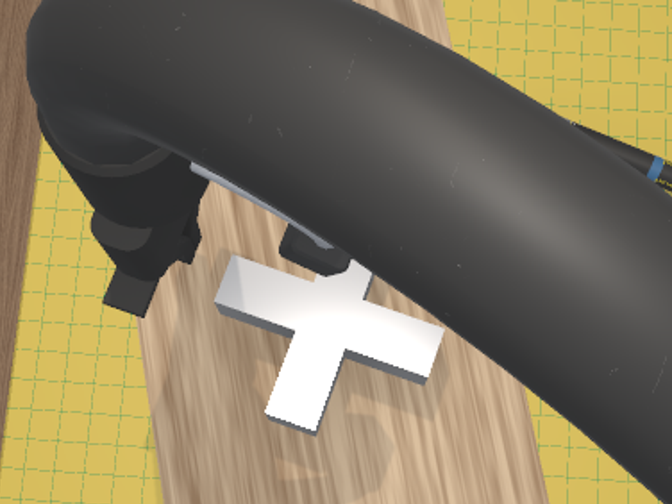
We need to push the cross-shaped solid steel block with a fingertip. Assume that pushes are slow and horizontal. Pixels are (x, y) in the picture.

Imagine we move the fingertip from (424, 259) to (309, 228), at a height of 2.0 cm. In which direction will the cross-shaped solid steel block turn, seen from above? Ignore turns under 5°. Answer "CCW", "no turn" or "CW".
CCW
